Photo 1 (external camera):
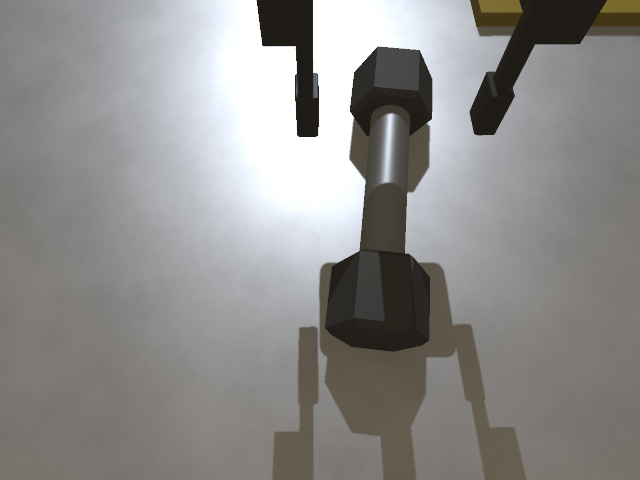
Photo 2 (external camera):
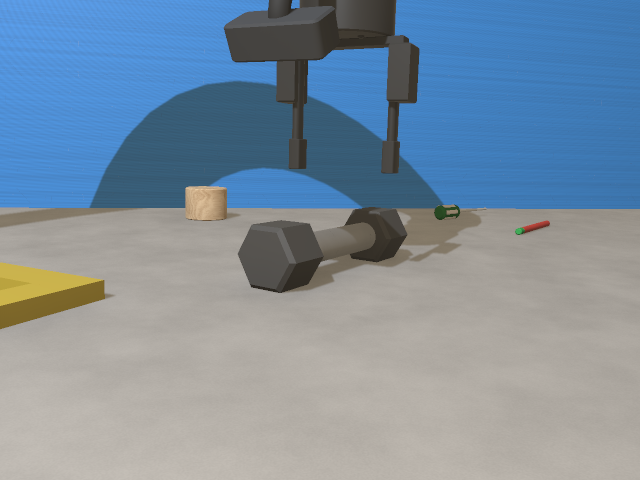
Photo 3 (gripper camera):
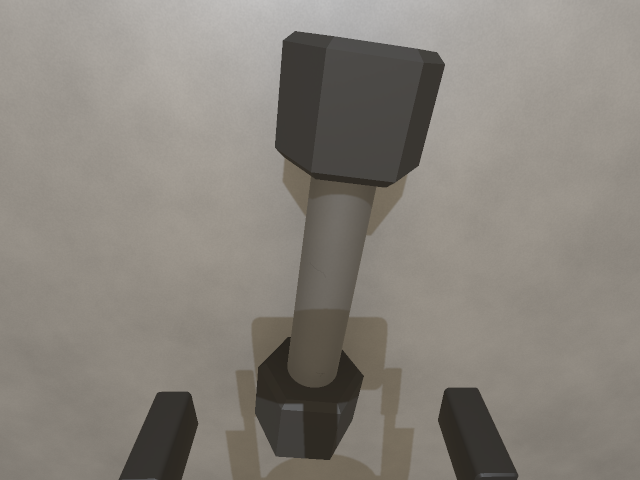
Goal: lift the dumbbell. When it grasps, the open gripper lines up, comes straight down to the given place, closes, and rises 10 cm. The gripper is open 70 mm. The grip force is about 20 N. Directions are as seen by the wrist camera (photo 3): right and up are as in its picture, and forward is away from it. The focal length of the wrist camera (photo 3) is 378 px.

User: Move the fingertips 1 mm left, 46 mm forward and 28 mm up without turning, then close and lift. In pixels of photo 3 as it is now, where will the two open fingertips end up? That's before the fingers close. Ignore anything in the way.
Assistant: [230, 288] and [402, 286]

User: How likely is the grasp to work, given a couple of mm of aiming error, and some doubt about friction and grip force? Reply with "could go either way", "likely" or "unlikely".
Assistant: could go either way

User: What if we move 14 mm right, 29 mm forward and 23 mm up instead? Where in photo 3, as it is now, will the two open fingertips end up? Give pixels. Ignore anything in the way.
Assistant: [260, 310] and [453, 307]

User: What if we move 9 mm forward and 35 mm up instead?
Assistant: [204, 282] and [431, 280]
